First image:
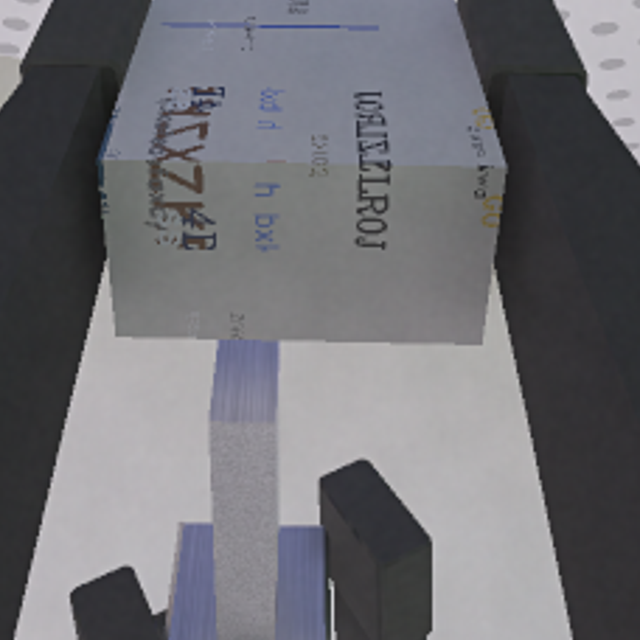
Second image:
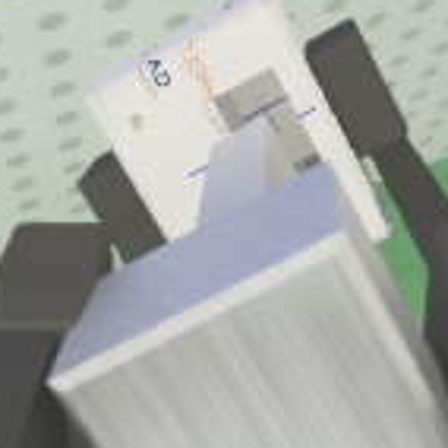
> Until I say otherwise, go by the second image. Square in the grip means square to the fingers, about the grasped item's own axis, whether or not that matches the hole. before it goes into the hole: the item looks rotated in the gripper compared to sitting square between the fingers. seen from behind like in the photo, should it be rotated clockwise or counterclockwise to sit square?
clockwise
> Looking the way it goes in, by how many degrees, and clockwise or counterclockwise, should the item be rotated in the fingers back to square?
It should be rotated 28.6° clockwise back to square.
